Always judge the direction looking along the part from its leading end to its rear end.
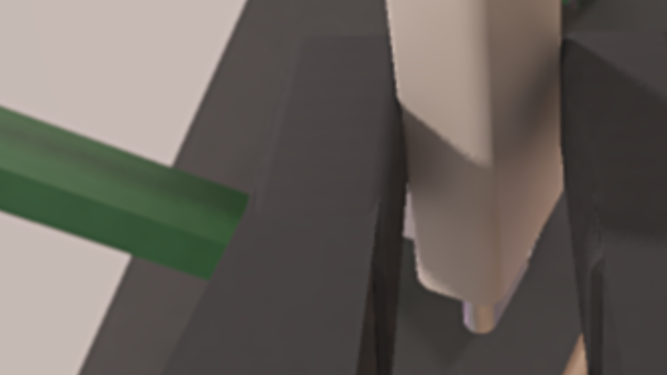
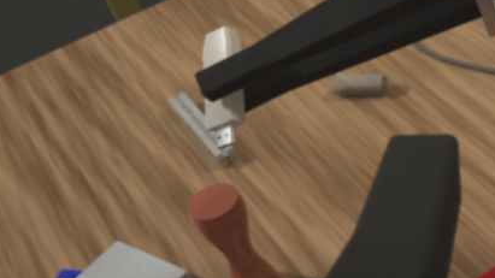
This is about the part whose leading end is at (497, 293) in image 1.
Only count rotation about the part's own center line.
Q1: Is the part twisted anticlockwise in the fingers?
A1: yes

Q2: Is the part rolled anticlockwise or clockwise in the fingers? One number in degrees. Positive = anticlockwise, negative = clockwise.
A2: +25

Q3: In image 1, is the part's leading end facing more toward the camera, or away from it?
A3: away
